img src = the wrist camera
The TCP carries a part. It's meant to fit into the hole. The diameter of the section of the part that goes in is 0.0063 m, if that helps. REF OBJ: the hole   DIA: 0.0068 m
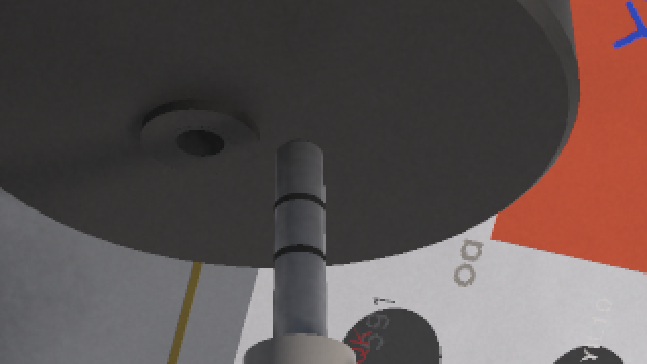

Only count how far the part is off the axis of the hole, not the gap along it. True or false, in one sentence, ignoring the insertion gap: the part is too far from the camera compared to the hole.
False, it is not too far from the camera.
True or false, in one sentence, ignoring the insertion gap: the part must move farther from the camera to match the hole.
True, it must move farther from the camera.
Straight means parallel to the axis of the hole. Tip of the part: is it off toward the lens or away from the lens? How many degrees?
Away from the lens, 4.3°
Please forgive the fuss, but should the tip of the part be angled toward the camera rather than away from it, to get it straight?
Yes
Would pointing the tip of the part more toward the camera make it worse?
No
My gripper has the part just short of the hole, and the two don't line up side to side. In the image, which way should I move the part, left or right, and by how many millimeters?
Left, 13.4 mm
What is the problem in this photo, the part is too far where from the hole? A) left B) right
B
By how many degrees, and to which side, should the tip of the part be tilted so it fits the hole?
2.1° to the right
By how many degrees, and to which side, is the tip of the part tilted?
2.1° to the left
